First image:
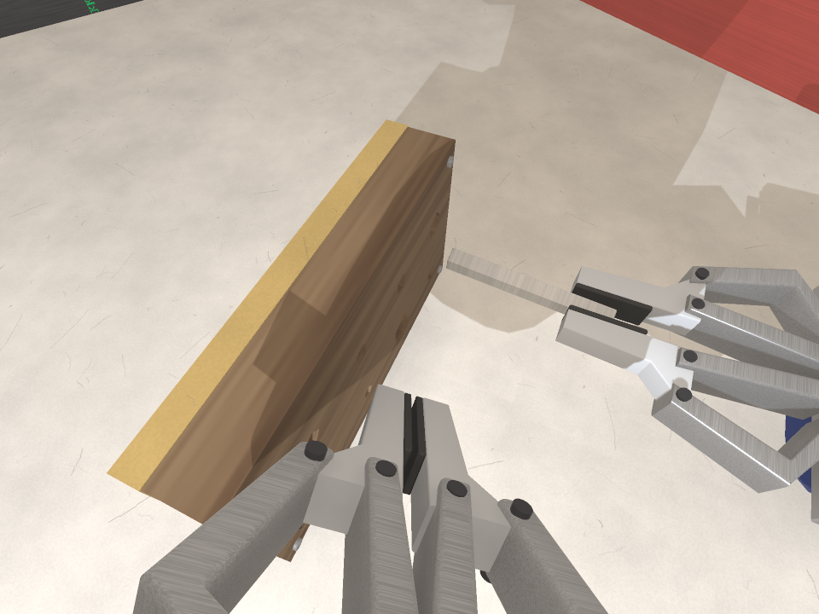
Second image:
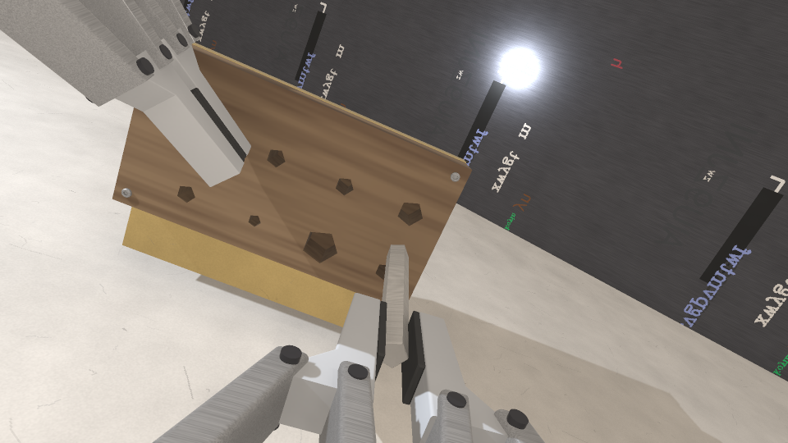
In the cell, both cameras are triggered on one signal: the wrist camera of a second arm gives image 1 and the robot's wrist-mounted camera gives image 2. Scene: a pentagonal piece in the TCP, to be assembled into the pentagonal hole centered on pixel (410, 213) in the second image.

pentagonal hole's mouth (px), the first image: (434, 225)
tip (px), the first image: (450, 257)
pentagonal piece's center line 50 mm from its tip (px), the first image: (565, 301)
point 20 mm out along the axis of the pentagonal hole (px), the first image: (483, 240)
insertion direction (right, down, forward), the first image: [-0.91, -0.34, 0.23]
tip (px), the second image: (397, 253)
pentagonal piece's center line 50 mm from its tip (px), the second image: (394, 318)
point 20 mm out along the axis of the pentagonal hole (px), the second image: (412, 227)
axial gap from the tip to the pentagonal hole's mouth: 7.6 mm
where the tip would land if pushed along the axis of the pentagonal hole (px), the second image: (397, 246)
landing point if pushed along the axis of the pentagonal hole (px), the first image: (433, 251)

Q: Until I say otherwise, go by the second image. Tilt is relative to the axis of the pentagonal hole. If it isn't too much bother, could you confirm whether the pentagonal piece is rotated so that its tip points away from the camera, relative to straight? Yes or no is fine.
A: No

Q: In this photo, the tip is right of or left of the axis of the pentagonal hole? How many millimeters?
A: left, 6.6 mm

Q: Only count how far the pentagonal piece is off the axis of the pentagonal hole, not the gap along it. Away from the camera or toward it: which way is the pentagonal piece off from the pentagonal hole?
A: away

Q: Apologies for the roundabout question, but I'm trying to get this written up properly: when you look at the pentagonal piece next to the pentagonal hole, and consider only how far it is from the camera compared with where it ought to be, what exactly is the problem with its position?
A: It's too far from the camera

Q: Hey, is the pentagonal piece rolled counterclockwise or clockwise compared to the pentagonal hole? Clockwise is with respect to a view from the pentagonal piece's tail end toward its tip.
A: counterclockwise

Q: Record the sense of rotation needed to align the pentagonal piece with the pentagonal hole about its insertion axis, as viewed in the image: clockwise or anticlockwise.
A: clockwise

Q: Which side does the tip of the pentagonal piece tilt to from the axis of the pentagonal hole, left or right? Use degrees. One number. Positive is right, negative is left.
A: 2

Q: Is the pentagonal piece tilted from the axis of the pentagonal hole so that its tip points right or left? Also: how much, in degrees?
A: right, 2°
